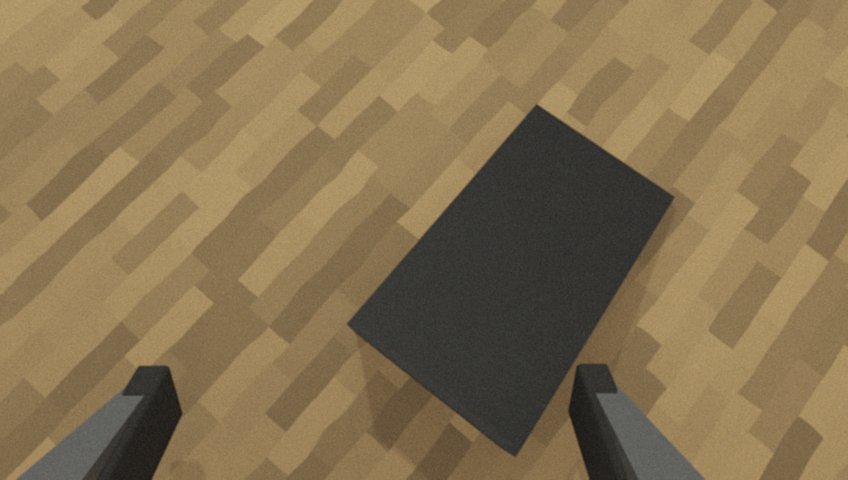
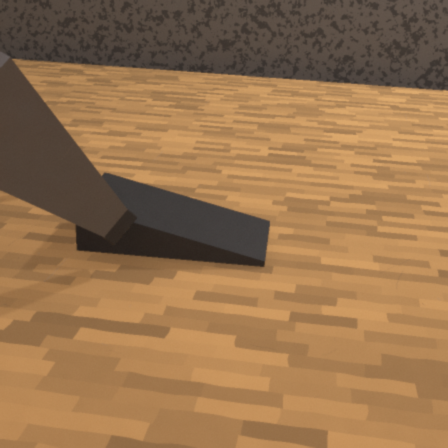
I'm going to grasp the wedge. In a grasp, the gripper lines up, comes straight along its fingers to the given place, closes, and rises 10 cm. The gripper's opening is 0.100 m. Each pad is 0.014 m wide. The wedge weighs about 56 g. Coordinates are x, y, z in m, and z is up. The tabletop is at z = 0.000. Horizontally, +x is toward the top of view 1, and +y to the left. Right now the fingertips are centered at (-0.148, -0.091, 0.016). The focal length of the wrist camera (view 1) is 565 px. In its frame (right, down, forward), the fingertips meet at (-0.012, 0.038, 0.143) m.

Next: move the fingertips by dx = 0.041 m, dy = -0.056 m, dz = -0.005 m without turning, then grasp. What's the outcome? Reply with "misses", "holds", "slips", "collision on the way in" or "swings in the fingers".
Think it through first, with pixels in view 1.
Open fingertips: (401, 241) and (753, 240)
Their height above the table: 0.011 m
Way in: a finger hits the wedge at (371, 319).
Answer: collision on the way in

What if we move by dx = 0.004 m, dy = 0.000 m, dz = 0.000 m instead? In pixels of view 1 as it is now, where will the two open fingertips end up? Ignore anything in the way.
(178, 375) and (570, 373)
